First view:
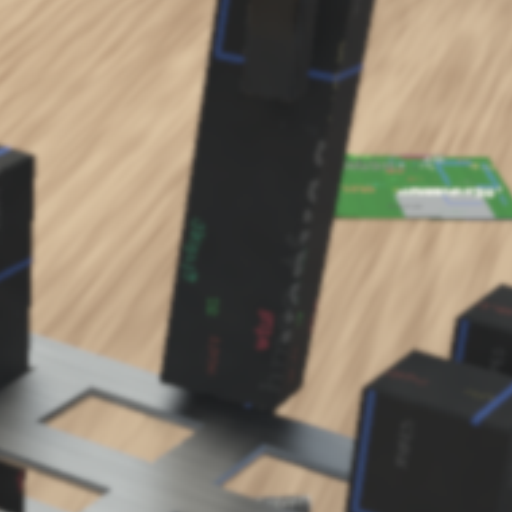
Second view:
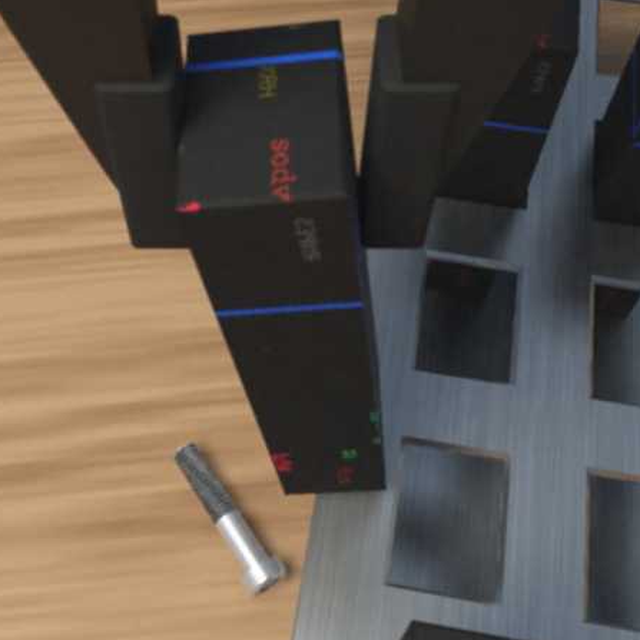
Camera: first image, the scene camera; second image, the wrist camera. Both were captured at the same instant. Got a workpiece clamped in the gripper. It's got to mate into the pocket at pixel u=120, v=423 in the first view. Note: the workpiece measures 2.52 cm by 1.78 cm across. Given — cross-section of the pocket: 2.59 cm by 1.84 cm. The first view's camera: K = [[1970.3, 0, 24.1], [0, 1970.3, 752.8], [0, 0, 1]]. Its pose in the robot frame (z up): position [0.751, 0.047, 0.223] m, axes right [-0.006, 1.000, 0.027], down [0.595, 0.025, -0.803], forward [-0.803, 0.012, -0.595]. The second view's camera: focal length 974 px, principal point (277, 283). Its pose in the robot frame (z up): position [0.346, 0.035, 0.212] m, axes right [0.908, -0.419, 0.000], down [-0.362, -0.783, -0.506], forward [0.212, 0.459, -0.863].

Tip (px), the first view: (230, 387)
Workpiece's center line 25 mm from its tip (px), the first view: (251, 266)
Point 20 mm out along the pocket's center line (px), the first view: (126, 329)
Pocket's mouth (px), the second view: (449, 517)
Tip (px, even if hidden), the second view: (333, 427)
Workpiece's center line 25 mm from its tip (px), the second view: (319, 364)
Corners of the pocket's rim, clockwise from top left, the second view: (405, 440), (506, 457), (496, 601), (388, 581)
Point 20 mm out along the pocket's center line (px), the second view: (468, 479)
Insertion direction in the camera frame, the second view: [0.00, 0.51, 0.86]
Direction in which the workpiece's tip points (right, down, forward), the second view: [0.14, 0.52, 0.84]
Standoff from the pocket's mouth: 3 mm
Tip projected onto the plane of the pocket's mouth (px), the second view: (333, 432)
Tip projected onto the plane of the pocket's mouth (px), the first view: (229, 400)
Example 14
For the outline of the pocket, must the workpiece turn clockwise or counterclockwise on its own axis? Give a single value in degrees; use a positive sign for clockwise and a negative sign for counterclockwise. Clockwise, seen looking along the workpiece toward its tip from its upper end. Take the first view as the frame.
10
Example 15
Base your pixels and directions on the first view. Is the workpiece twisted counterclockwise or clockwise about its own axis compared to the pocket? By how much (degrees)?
10° counterclockwise
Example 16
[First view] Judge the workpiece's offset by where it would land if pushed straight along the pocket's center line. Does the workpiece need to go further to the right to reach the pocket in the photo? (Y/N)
N
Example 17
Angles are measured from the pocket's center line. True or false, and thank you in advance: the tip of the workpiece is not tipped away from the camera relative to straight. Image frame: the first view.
True
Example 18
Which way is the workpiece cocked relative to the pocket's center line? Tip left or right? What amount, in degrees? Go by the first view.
4° left
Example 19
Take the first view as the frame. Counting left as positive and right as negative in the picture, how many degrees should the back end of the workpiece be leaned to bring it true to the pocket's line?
4°
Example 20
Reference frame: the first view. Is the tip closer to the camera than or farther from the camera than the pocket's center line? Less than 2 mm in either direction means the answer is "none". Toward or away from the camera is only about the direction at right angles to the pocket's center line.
Farther
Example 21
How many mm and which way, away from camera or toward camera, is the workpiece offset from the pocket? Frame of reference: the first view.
14 mm away from the camera.
